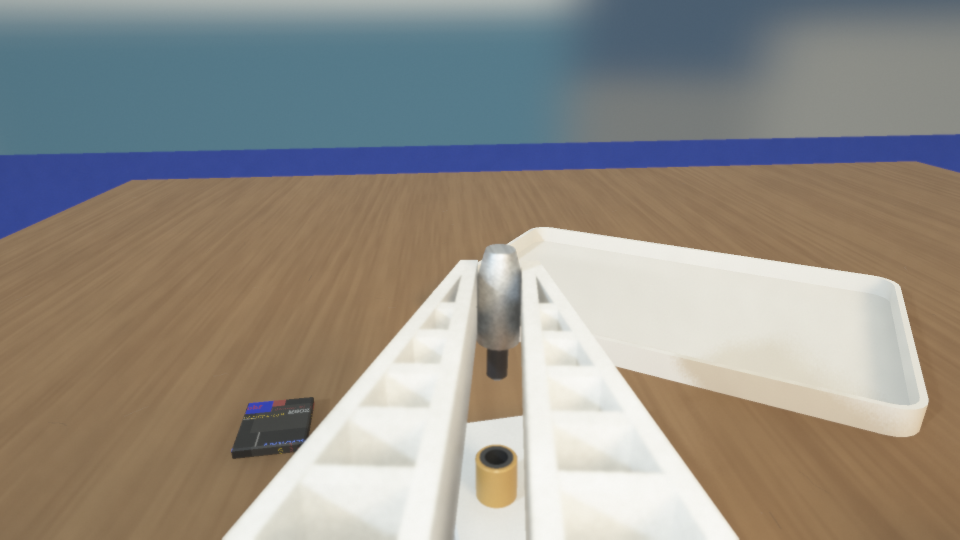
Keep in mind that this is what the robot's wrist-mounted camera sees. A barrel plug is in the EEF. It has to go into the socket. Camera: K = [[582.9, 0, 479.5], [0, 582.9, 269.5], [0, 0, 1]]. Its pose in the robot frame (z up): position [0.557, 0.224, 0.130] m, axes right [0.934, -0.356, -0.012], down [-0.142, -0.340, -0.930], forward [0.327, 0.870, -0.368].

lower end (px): (496,376)
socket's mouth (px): (496,457)
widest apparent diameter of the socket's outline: 24 px
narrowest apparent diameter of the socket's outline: 16 px
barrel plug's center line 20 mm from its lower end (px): (498,306)
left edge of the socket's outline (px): (484,456)
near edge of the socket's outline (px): (496,465)
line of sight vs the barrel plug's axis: 57°
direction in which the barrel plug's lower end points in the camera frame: [-0.01, 0.92, 0.39]
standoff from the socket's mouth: 21 mm
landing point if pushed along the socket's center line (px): (496,444)
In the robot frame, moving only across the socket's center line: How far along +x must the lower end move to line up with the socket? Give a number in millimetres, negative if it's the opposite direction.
-2
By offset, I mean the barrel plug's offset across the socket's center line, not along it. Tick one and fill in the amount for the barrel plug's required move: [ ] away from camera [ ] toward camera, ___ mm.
Toward camera, 5 mm
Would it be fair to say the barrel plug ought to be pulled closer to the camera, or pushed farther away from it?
pulled
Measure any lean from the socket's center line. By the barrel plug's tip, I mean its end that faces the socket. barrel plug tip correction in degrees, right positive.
2
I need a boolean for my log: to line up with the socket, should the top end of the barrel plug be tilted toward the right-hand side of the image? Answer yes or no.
no
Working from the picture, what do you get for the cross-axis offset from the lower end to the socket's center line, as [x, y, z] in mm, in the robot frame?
[-2.1, -4.6, 0.0]
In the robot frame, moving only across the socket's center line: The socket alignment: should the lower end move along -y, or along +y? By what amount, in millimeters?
5 mm -y
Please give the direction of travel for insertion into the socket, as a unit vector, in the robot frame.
[0.00, 0.00, -1.00]
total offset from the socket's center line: 5 mm
